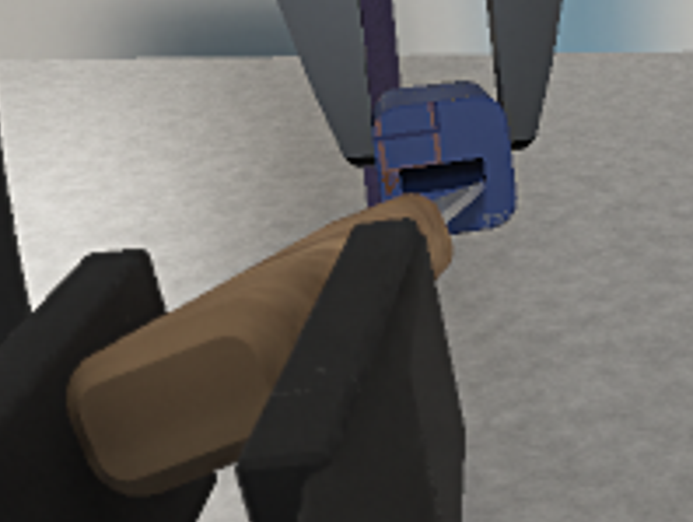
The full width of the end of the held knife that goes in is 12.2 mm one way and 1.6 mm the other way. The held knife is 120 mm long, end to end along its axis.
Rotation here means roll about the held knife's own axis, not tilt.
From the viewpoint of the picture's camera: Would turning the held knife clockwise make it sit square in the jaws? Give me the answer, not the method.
Yes
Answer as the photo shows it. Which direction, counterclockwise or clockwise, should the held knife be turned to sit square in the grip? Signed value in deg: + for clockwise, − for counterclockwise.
14.6
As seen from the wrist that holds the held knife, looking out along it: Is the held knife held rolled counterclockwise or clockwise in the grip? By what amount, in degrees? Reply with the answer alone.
Counterclockwise, 14.6°
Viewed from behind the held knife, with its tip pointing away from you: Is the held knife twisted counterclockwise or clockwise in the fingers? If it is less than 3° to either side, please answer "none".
Counterclockwise
